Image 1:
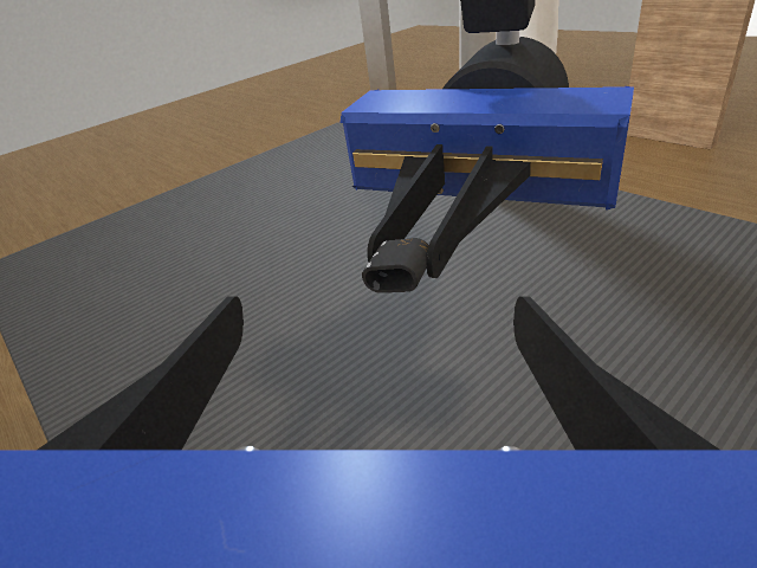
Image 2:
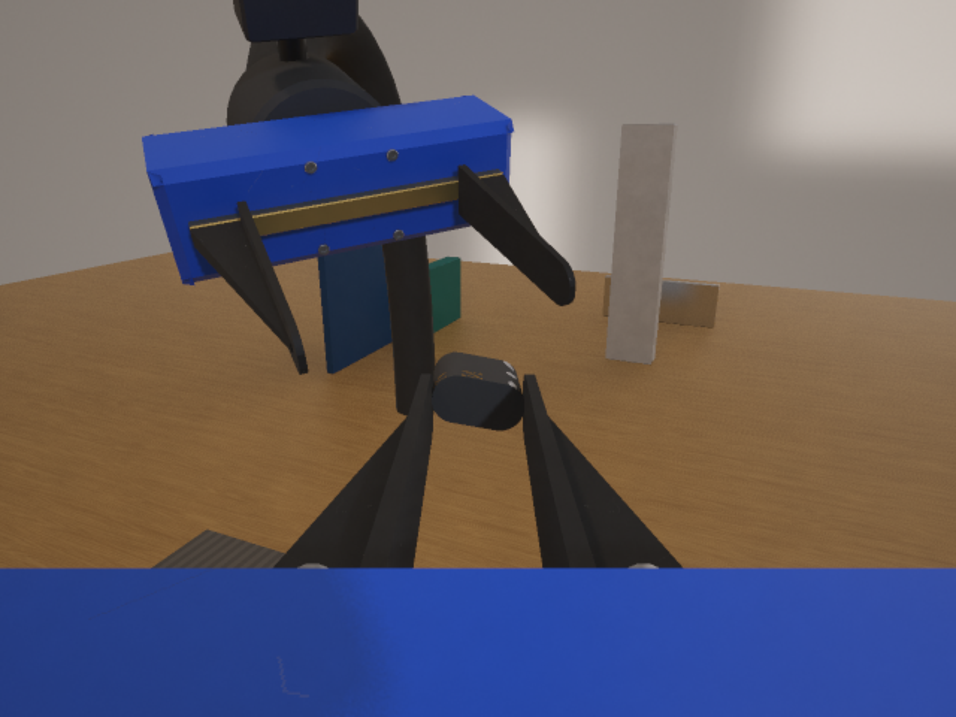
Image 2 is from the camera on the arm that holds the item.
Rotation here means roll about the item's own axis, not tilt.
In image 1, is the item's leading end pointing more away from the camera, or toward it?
Toward
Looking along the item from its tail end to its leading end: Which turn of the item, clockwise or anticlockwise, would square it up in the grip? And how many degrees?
12° anticlockwise
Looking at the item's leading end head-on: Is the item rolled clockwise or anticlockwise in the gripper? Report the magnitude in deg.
12° anticlockwise
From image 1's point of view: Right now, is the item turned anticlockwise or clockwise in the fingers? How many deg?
12° anticlockwise
